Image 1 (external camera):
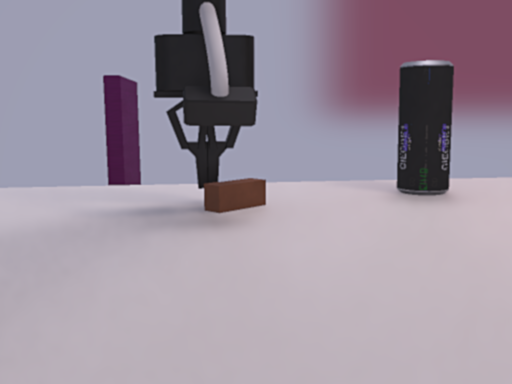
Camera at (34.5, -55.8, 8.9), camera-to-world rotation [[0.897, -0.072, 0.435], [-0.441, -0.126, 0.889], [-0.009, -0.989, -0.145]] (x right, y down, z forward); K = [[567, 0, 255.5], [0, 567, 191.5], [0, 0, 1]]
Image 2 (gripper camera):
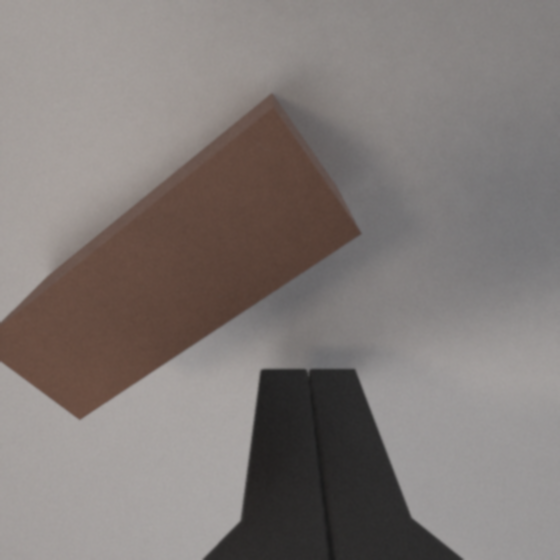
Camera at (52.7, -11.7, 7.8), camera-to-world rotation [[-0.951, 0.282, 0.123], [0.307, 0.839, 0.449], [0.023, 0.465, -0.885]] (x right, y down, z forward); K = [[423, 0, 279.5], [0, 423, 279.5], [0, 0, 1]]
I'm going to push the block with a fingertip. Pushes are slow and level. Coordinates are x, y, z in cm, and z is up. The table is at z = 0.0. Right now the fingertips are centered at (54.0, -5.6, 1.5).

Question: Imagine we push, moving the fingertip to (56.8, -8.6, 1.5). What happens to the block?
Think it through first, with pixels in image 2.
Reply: The push goes from (306, 407) to (106, 330).
In image 2, it goes mostly left.
The center of mass is at (174, 258). Projected to the push's height, it's at (170, 267).
The push's line passes below the center of mass.
Pushing left, below the center of mass, turns it clockwise.
Answer: It slides, and turns clockwise by about 35° (seen from above).
